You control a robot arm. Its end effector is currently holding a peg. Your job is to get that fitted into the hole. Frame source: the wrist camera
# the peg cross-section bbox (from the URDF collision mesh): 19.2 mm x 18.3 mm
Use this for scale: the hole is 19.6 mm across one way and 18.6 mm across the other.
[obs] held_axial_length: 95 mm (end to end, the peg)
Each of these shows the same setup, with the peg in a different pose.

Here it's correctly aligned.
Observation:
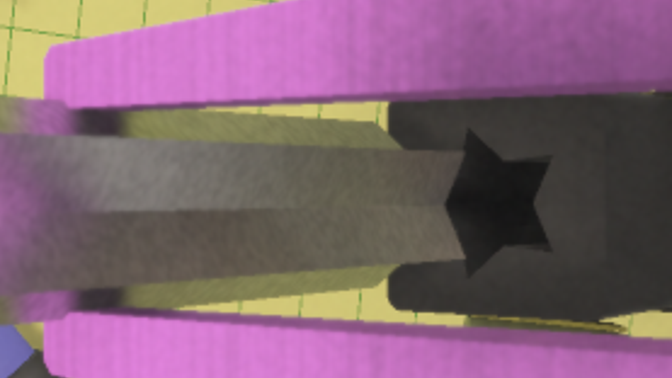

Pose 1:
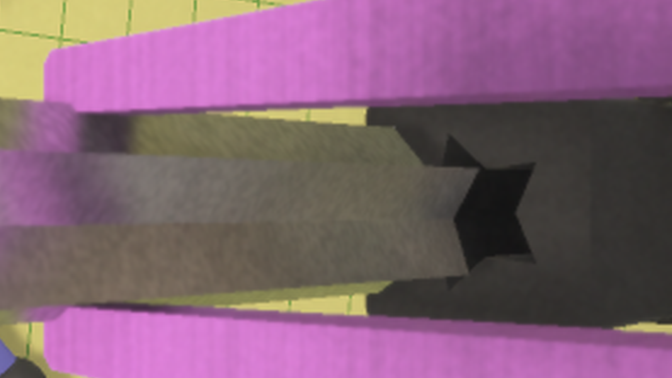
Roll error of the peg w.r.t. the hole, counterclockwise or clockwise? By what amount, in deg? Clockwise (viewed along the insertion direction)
clockwise, 6°
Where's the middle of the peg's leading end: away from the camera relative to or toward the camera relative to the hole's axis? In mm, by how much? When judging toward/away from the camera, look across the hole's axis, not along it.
0.0 mm
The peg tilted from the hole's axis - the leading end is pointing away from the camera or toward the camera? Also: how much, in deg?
toward, 1°

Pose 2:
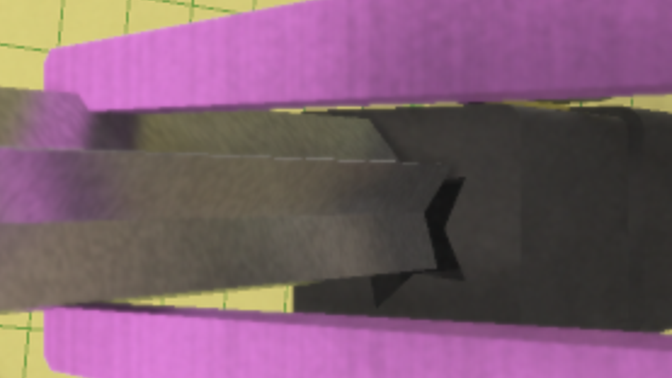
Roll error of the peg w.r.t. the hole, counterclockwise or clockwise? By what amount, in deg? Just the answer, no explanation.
clockwise, 9°
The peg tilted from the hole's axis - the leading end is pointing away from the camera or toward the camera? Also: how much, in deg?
away, 1°

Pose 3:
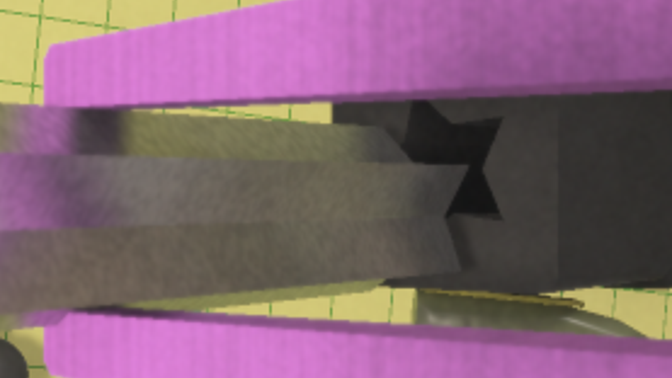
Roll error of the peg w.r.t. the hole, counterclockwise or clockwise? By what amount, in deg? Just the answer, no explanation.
clockwise, 5°
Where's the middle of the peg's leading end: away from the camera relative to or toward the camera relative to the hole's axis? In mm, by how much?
away, 0.3 mm
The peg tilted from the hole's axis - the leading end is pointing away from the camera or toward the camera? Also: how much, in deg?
0°
